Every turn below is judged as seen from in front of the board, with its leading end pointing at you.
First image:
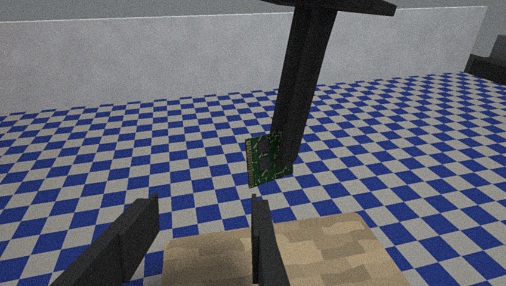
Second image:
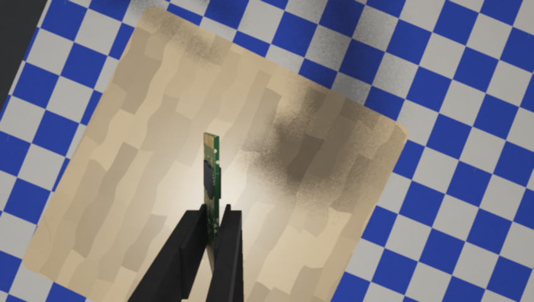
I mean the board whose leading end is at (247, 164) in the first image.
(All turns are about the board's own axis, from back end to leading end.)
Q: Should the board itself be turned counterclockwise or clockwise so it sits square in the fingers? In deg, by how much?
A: 15° clockwise
